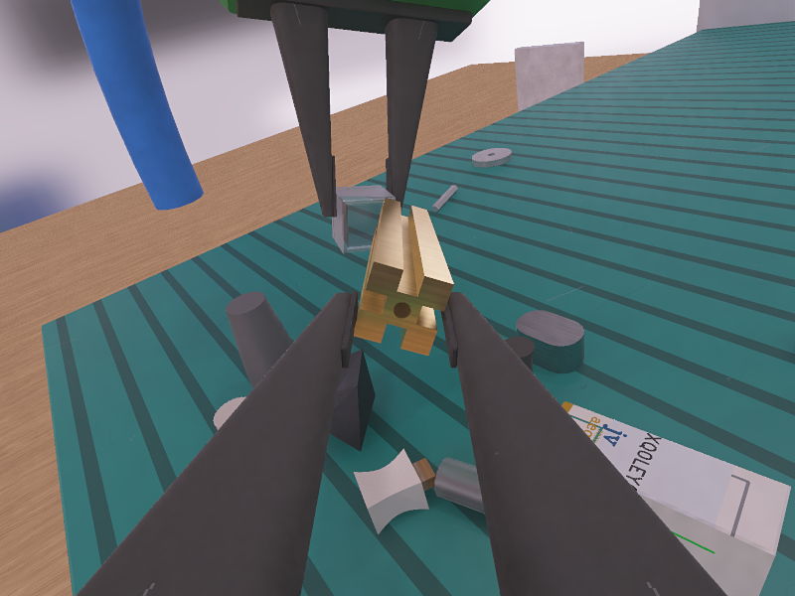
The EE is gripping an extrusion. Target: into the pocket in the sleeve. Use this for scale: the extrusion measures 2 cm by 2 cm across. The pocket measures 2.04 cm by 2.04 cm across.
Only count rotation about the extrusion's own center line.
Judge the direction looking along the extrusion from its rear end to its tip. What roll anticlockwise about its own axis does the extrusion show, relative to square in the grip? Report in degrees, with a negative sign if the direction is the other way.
-17
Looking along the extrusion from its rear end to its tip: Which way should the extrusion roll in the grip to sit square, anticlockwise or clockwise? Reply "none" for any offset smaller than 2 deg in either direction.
anticlockwise
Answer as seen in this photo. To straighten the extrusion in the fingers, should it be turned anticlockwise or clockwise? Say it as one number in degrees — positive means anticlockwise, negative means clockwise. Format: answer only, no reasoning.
+17
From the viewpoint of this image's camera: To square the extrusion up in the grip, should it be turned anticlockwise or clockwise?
anticlockwise
